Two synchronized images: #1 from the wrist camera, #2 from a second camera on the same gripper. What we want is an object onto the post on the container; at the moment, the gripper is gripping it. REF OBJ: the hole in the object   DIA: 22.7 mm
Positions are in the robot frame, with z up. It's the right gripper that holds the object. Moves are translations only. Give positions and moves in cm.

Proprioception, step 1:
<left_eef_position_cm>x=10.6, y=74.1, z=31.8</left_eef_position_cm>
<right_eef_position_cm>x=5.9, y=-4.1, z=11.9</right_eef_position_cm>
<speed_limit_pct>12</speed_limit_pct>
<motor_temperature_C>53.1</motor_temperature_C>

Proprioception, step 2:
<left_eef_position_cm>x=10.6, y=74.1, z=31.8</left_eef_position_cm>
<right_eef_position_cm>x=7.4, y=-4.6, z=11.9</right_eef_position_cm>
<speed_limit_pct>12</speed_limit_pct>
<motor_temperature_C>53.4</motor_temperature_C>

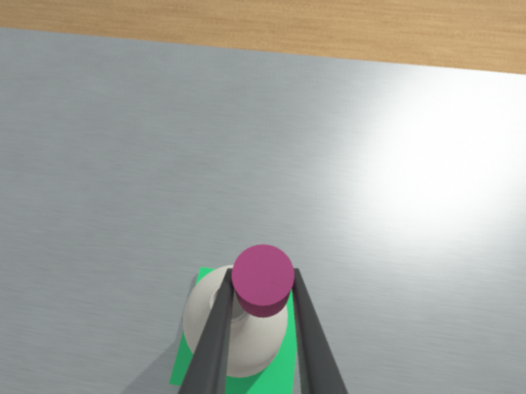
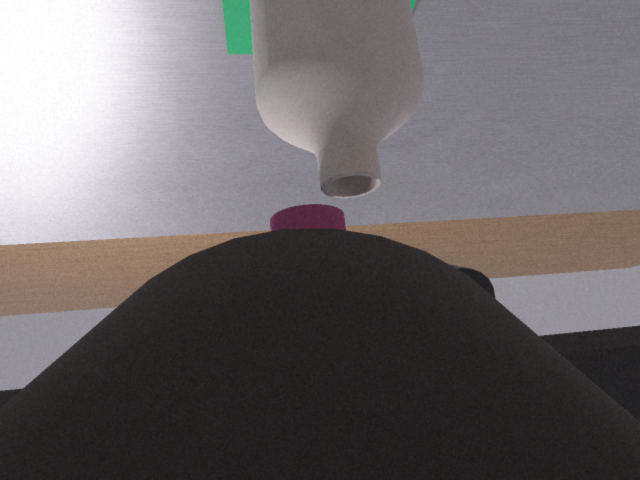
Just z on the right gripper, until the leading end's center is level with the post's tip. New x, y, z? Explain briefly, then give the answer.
Now at x=7.4, y=-4.6, z=11.9
Move by x=0.0, y=0.0, z=-0.8
x: 7.4 + 0.0 = 7.4
y: -4.6 + 0.0 = -4.6
z: 11.9 - 0.8 = 11.1
Answer: x=7.4, y=-4.6, z=11.1
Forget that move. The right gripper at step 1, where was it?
x=5.9, y=-4.1, z=11.9
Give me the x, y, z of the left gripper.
x=10.6, y=74.1, z=31.8
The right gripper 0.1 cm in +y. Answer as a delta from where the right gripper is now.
x=0.0, y=0.1, z=0.0
